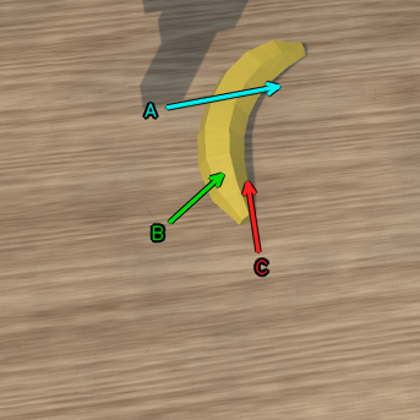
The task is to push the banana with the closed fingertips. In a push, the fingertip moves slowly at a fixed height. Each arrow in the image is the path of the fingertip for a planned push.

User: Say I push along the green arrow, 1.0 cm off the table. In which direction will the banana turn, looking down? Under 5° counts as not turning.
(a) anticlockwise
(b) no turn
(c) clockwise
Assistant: a
